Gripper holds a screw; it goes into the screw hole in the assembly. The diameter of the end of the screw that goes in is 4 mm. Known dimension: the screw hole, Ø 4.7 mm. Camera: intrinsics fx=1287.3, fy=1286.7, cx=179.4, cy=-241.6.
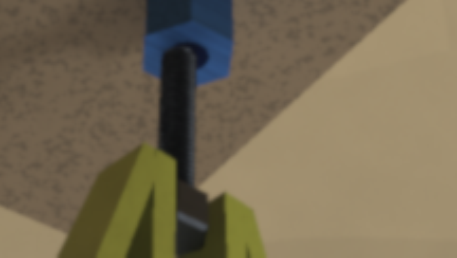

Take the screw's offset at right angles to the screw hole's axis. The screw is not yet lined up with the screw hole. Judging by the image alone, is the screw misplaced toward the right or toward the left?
Toward the left
